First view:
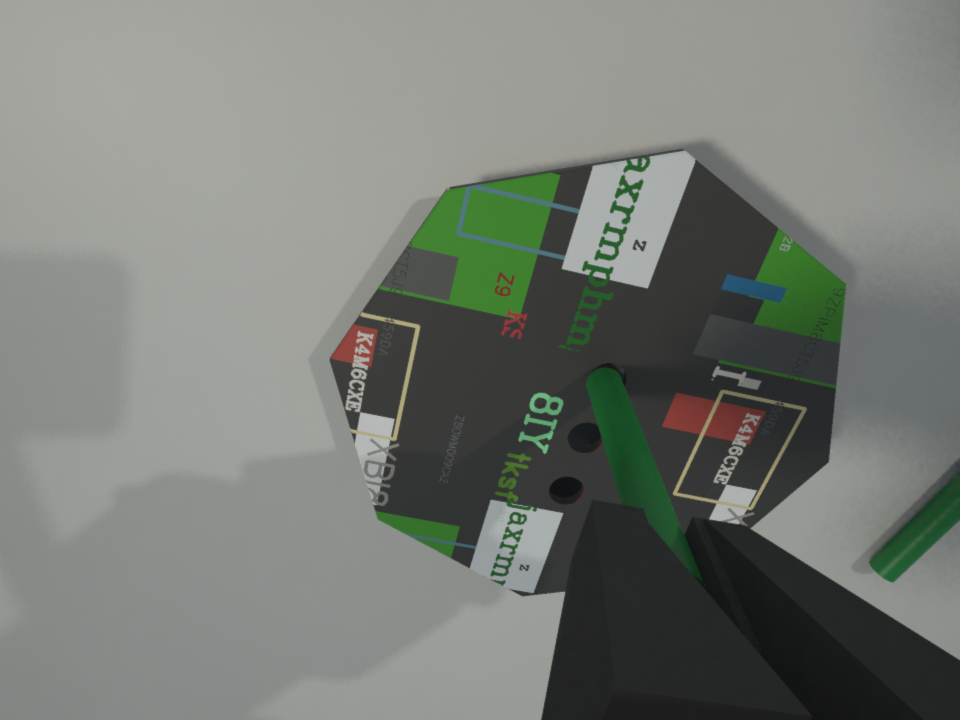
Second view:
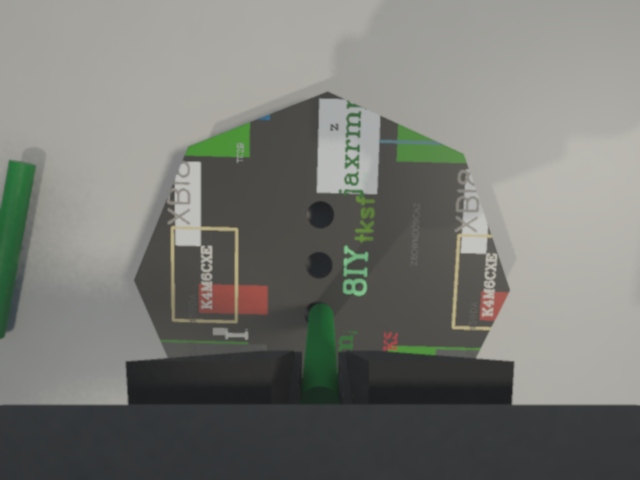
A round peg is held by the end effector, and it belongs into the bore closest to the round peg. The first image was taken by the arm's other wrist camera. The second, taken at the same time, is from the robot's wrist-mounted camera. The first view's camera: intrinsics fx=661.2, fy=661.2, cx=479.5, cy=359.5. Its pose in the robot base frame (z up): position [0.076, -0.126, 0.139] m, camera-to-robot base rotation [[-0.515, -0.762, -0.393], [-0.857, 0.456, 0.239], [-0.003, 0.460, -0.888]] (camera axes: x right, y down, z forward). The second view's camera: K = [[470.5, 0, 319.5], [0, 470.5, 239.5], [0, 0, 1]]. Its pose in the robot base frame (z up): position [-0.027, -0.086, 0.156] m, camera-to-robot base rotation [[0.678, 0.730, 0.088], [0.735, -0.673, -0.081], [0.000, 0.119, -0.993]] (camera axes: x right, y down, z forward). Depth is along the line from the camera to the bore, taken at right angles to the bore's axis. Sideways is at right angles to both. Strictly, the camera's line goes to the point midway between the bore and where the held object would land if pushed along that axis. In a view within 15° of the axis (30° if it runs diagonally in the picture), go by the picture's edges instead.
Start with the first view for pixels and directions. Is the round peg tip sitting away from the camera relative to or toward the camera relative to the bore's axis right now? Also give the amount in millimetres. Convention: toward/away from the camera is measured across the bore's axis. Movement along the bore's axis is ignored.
0 mm
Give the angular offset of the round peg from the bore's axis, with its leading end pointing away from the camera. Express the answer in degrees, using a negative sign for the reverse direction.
0.0
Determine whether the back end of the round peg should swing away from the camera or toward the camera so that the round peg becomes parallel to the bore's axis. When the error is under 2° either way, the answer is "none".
none
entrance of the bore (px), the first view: (607, 380)
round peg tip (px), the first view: (603, 383)
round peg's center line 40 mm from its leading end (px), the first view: (646, 504)
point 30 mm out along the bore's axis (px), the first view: (635, 462)
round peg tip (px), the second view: (321, 315)
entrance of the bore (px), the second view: (317, 314)
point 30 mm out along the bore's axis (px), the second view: (317, 347)
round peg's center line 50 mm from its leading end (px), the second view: (320, 385)
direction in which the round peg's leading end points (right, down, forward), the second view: [0.01, -0.12, 0.99]
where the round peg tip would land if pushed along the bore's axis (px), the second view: (321, 314)
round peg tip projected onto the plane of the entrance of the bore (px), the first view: (602, 379)
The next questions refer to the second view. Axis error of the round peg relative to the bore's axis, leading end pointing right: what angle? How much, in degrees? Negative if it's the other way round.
0.4
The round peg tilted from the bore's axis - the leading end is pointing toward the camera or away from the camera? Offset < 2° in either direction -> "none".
none
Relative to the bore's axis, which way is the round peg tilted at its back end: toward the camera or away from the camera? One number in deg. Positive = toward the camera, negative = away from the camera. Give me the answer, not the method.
-0.2
